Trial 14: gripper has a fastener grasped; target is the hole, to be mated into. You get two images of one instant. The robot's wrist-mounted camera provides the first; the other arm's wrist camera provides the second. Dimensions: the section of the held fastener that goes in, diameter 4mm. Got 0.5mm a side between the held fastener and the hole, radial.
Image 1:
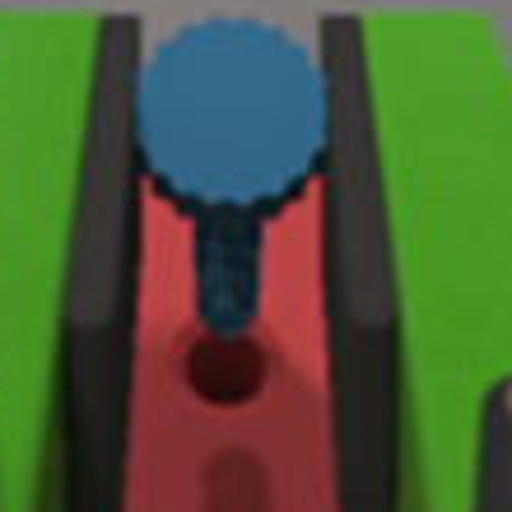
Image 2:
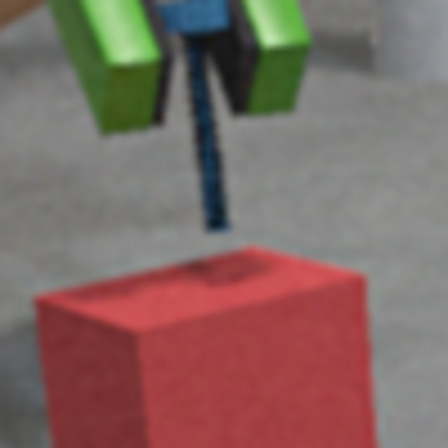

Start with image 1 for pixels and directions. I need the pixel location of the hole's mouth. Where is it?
(225, 361)
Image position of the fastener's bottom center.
(226, 304)
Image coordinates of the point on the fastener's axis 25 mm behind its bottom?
(229, 145)
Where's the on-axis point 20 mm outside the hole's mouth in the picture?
(225, 209)
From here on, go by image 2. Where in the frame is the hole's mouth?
(221, 279)
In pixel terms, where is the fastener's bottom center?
(218, 231)
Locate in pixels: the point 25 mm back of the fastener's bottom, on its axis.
(193, 39)
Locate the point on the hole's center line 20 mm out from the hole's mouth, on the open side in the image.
(208, 129)
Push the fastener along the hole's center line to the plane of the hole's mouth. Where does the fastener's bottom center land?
(222, 280)
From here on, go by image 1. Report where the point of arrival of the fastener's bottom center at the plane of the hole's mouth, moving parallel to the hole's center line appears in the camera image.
(227, 351)
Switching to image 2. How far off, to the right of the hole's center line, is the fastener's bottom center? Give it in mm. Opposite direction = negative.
0.1
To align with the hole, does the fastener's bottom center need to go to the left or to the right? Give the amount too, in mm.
Left, 0.1 mm
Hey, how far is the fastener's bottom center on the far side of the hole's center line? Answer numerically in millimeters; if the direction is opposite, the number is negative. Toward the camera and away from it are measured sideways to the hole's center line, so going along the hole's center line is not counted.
-0.6
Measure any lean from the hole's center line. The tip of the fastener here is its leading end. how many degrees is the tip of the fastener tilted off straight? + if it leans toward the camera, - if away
+6°
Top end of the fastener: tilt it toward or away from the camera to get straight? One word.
toward
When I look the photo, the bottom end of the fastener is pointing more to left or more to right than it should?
right
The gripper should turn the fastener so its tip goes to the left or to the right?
So the tip goes to the left.
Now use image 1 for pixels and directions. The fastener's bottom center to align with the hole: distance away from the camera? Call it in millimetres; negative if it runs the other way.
-0.6
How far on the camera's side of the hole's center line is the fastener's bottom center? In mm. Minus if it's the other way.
-0.6
